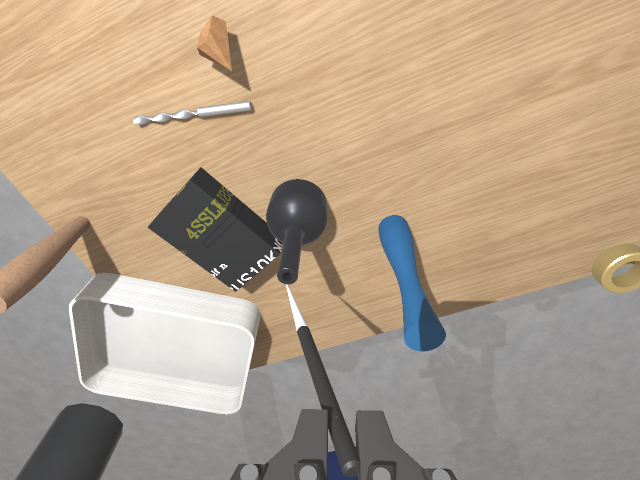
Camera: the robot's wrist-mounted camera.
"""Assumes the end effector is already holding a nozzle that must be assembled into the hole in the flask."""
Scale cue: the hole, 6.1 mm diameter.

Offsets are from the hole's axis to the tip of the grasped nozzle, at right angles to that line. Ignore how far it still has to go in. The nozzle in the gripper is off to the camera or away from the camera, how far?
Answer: Away from the camera, 3.6 mm.
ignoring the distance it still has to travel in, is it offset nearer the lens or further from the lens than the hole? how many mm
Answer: further from the lens, 3.6 mm
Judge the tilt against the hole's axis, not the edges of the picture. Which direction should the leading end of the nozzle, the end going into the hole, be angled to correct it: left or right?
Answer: right
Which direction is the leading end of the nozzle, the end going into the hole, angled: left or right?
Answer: left
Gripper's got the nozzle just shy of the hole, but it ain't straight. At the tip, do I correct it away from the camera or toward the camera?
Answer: Toward
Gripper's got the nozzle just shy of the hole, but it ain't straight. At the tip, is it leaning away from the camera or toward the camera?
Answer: Away
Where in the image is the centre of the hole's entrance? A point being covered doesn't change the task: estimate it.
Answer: (287, 276)
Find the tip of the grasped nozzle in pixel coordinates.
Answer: (286, 285)
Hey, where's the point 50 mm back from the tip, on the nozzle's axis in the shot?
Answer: (303, 332)
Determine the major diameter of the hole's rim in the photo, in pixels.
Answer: 11 px
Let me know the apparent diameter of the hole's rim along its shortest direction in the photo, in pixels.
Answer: 9 px
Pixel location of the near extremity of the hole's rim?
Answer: (288, 272)
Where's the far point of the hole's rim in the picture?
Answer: (286, 281)
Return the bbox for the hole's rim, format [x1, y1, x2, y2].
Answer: [281, 272, 292, 281]
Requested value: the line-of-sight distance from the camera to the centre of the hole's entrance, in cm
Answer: 21.4 cm
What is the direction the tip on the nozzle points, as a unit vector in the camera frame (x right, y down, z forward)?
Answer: [-0.23, -0.30, 0.93]
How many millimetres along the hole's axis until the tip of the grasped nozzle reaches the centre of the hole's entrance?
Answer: 3.0 mm
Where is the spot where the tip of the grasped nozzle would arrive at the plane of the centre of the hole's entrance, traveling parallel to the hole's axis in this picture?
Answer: (287, 281)
